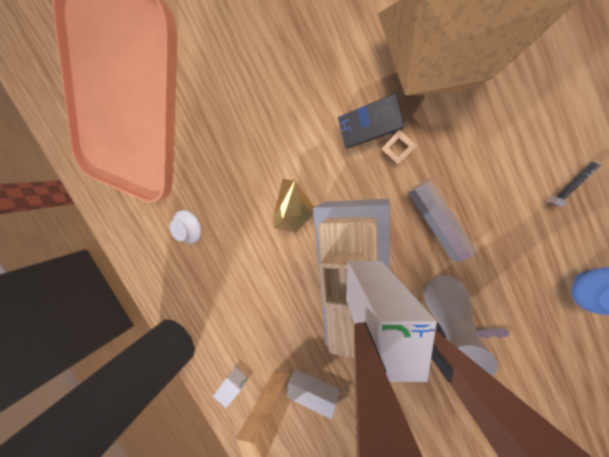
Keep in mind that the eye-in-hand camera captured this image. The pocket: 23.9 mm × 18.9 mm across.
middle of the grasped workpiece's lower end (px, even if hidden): (363, 280)
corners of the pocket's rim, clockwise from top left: (323, 268), (355, 270), (356, 306), (326, 302)
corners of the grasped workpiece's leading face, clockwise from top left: (349, 261), (379, 261), (376, 297), (347, 297)
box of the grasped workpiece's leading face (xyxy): [347, 261, 379, 297]
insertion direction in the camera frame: [0.35, -0.28, 0.90]
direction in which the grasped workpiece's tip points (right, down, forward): [0.00, -0.22, 0.97]
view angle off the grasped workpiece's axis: 29°
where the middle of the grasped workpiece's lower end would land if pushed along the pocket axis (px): (364, 275)
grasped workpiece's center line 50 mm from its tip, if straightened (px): (347, 347)

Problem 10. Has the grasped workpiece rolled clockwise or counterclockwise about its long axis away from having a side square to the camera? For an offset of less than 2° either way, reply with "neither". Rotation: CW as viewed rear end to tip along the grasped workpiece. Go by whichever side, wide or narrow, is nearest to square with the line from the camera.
clockwise

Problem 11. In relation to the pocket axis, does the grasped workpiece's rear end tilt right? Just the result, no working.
yes

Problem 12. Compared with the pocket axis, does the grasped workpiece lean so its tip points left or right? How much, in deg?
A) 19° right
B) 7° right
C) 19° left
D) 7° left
C

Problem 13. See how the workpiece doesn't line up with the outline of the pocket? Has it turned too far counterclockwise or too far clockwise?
clockwise

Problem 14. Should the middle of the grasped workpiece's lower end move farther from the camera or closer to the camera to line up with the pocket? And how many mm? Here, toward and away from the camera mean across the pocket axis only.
farther, 13 mm

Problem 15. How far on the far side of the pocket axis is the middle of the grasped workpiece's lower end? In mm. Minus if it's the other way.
-13

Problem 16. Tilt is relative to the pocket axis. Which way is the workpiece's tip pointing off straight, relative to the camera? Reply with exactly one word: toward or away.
away

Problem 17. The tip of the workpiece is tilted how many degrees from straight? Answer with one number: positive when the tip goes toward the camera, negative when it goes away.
-9°
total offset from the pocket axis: 17 mm
